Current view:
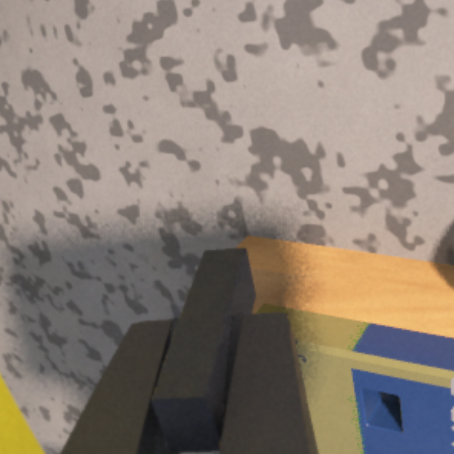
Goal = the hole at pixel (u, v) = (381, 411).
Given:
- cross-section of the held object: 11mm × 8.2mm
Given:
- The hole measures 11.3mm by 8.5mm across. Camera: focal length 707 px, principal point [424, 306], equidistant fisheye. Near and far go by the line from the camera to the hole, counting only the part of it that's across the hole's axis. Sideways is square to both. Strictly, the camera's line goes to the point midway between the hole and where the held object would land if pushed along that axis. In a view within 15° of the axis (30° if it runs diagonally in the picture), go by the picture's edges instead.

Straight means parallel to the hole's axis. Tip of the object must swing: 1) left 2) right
2
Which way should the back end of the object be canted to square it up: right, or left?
It should be canted left.
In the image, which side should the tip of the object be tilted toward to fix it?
Right
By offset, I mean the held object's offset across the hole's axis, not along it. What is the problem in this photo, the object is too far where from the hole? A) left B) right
A
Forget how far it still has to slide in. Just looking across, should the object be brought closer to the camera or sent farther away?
farther away
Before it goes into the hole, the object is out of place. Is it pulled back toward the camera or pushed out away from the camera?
Pulled back
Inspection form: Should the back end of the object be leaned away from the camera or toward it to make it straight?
The back end should be leaned 13° away from the camera.
